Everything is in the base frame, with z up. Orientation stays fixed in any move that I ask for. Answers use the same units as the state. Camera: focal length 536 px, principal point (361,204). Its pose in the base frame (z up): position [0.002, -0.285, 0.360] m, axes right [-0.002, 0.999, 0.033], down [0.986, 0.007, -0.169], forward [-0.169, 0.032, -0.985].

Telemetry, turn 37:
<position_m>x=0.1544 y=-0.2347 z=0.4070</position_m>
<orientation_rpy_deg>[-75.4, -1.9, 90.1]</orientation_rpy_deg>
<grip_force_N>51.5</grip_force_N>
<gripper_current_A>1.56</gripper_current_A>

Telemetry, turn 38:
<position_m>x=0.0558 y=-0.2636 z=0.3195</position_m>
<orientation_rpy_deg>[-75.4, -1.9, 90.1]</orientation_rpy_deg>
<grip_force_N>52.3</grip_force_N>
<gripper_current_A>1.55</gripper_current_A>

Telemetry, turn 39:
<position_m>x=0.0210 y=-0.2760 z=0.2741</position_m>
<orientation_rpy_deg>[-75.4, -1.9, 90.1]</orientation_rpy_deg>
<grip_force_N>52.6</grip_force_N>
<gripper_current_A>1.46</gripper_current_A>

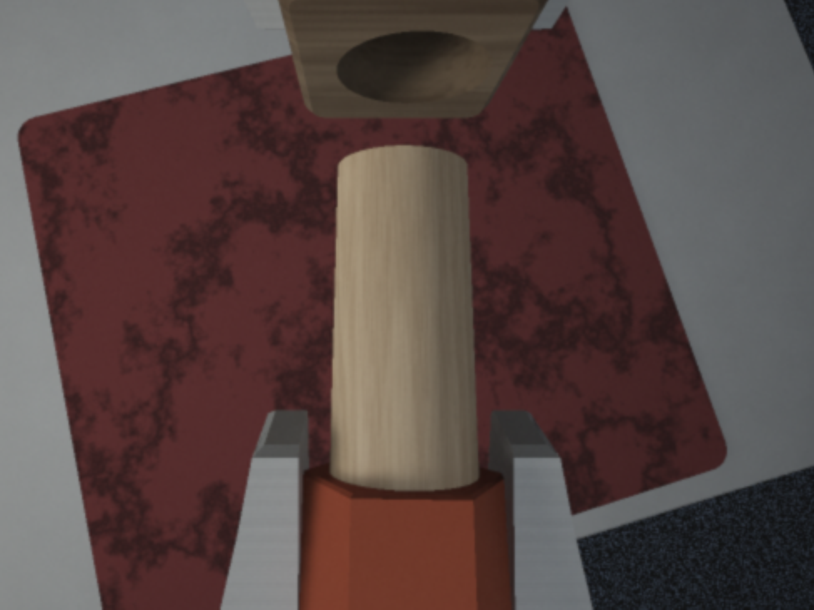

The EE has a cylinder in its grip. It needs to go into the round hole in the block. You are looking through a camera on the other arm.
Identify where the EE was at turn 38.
x=0.0558 y=-0.2636 z=0.3195
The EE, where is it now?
x=0.0210 y=-0.2760 z=0.2741
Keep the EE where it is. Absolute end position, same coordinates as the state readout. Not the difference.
x=0.0210 y=-0.2760 z=0.2741
